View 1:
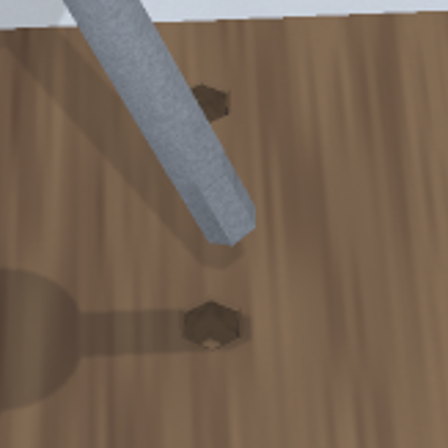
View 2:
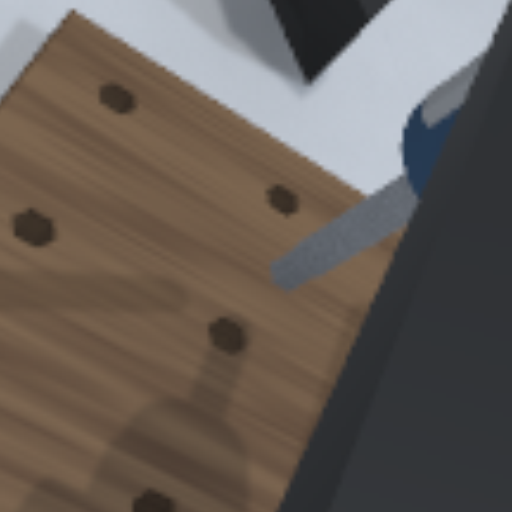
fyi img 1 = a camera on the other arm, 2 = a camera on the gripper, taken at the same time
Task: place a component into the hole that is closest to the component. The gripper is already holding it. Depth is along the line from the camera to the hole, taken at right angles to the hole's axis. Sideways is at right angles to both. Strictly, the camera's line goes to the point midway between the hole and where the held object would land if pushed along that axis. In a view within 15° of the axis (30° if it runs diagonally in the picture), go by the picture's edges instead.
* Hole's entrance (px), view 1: (211, 322)
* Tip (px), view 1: (233, 226)
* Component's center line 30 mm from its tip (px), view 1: (112, 19)
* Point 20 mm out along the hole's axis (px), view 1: (214, 198)
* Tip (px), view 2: (287, 273)
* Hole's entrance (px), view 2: (228, 333)
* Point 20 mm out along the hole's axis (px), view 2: (298, 267)
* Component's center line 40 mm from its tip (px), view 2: (396, 204)
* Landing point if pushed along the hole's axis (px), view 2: (232, 325)
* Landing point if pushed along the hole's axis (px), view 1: (229, 322)

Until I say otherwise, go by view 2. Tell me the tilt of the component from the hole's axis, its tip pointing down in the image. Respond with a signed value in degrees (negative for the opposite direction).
-5

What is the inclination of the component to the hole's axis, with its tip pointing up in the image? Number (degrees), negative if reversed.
5

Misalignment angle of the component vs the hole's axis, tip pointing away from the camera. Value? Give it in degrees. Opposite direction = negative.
23

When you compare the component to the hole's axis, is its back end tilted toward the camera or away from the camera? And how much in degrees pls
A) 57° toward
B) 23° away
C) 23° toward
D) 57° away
C

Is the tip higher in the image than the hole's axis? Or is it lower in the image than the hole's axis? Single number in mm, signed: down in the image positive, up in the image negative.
-0.6

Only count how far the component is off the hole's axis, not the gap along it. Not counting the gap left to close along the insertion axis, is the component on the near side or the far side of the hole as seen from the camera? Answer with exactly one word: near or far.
far

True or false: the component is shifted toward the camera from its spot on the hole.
False

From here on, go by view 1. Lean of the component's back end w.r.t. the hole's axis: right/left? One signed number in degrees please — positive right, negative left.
-23

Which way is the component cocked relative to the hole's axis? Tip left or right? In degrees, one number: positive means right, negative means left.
23
